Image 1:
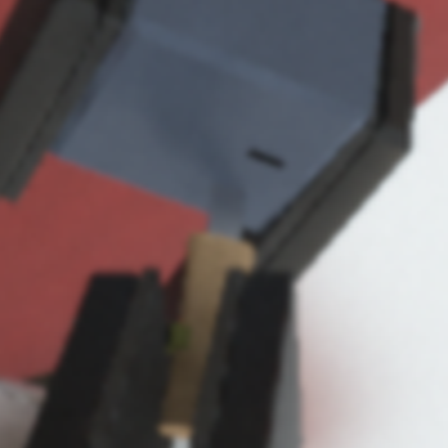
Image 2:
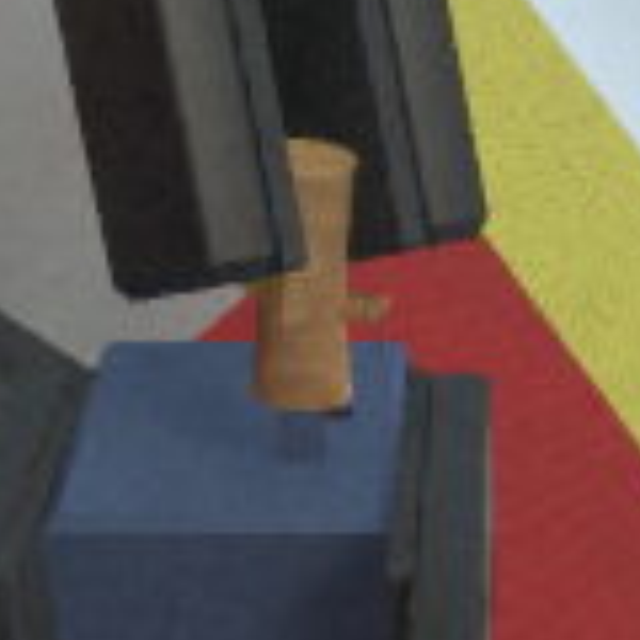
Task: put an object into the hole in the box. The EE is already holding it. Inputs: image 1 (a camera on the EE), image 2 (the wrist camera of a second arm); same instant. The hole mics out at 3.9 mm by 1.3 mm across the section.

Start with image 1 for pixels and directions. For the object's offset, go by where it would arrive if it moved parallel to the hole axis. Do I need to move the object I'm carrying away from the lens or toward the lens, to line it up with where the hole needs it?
I need to move it toward the lens.

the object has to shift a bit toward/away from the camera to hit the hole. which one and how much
toward, 5.8 mm

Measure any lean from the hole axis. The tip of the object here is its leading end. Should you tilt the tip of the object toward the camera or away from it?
away

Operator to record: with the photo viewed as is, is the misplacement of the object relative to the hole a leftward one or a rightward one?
Leftward

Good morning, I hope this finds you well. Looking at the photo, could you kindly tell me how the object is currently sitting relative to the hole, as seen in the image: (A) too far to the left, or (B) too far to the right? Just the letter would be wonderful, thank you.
A

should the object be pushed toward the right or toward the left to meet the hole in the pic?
toward the right
